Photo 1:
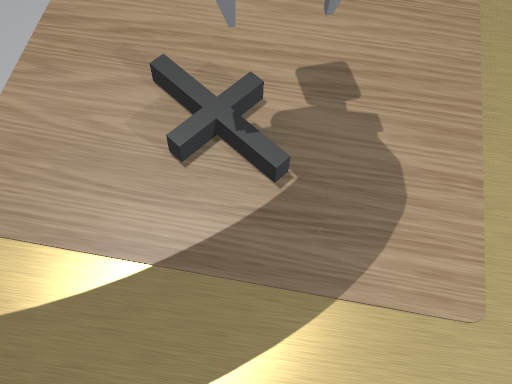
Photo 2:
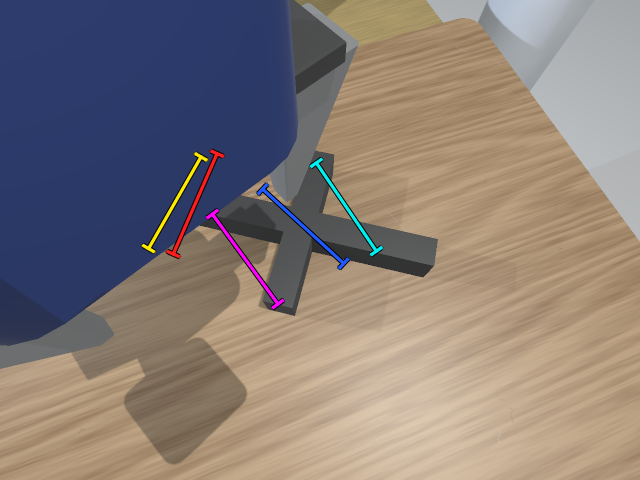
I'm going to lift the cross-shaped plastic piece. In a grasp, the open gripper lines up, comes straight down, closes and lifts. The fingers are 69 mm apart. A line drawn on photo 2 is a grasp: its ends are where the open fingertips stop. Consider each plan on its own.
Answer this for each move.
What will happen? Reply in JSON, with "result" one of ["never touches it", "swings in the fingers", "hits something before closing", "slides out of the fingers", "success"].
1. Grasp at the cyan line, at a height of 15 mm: {"result": "hits something before closing"}
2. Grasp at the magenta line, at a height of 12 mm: {"result": "hits something before closing"}
